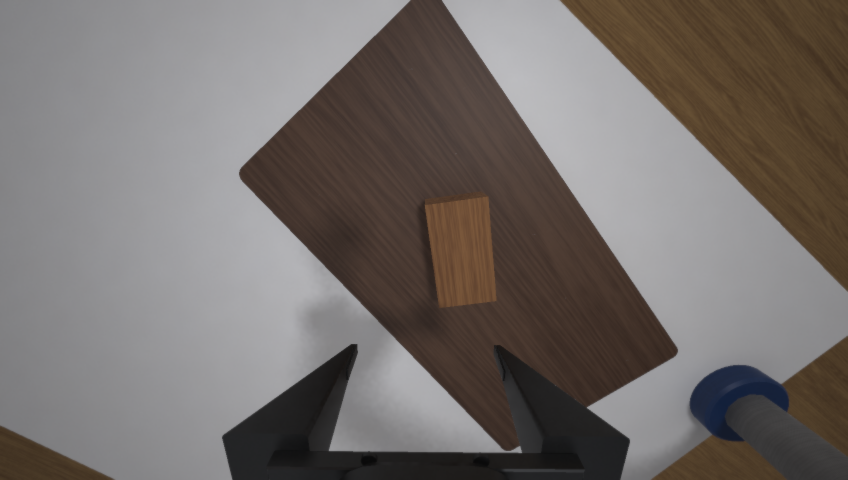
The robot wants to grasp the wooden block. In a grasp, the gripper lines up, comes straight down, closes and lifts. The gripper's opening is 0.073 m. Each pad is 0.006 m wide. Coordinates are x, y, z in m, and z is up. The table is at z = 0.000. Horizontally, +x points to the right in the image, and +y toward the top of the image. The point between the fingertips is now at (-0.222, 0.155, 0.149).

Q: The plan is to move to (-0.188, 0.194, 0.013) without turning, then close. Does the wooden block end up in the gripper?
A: Yes

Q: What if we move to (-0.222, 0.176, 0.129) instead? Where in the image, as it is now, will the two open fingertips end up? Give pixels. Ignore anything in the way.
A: (363, 294) and (488, 295)

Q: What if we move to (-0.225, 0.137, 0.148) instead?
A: (354, 373) and (484, 374)

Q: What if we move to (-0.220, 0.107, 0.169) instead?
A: (358, 451) and (499, 452)

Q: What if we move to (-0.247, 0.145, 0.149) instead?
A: (313, 363) and (447, 364)

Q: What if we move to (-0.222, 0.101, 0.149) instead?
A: (363, 426) and (487, 427)

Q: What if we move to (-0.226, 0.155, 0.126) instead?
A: (359, 324) and (478, 324)

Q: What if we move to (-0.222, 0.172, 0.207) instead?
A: (316, 412) and (534, 414)

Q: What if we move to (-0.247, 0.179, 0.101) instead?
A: (333, 272) and (442, 272)
